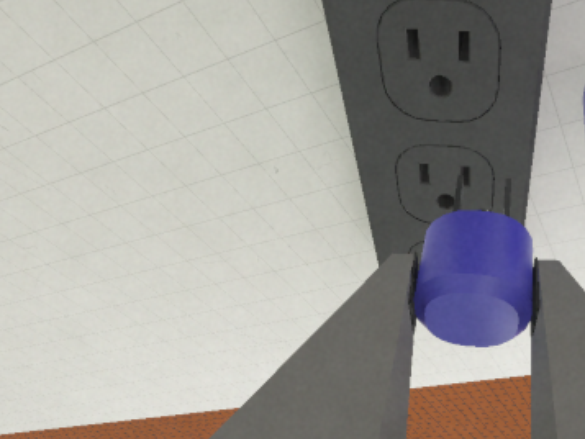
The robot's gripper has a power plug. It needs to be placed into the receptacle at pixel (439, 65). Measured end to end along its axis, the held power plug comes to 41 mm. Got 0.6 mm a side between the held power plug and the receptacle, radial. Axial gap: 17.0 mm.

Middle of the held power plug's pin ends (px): (483, 198)
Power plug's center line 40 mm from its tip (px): (471, 319)
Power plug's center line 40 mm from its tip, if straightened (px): (471, 317)
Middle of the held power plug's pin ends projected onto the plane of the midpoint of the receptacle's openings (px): (487, 159)
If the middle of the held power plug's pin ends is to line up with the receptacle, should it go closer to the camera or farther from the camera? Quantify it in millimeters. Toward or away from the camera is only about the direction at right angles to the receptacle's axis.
Closer, 26.7 mm
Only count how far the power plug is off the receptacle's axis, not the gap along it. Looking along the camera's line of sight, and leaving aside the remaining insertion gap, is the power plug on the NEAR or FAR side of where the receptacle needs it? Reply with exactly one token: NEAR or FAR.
FAR
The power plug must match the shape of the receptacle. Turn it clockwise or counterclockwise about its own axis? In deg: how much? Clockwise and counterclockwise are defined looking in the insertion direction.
Counterclockwise, 0.9°
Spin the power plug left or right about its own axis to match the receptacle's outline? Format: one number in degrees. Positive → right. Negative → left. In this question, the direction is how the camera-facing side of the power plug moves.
-0.9
